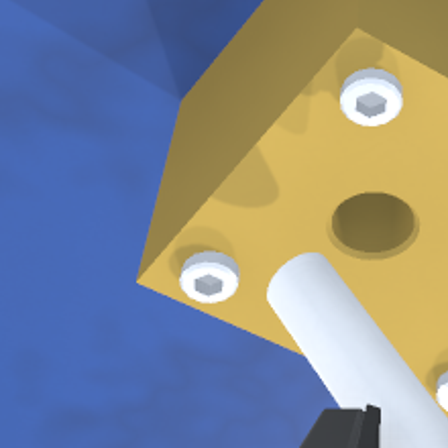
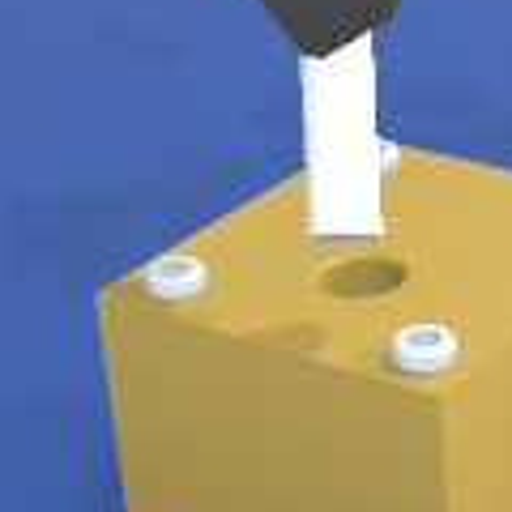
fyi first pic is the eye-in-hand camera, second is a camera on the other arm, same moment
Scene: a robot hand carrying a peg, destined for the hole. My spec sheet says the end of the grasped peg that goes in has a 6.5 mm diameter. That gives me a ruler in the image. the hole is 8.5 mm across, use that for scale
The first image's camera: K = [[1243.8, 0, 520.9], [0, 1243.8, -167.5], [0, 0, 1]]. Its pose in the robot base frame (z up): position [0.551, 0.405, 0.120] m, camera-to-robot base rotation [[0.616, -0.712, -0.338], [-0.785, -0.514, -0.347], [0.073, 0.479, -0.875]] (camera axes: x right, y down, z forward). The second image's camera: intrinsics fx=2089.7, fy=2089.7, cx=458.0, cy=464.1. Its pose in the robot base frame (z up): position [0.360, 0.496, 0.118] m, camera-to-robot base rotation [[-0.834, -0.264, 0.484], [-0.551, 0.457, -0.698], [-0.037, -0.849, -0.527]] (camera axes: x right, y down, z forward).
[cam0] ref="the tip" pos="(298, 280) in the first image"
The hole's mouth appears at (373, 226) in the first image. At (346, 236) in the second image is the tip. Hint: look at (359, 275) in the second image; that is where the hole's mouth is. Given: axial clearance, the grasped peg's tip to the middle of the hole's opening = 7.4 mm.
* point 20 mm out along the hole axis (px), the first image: (365, 399)
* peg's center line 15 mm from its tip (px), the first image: (379, 393)
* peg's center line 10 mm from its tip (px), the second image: (340, 127)
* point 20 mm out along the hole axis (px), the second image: (346, 77)
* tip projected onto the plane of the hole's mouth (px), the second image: (351, 308)
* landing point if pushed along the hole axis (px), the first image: (304, 222)
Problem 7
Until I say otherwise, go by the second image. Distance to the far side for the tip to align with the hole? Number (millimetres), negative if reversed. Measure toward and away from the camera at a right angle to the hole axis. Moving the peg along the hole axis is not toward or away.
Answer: +6.9
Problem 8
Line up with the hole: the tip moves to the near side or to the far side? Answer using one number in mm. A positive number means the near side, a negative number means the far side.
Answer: -6.9
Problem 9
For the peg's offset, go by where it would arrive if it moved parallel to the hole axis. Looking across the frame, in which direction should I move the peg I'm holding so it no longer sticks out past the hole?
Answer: To the right.
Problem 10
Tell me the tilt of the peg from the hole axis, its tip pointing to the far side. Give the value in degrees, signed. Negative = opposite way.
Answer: -32
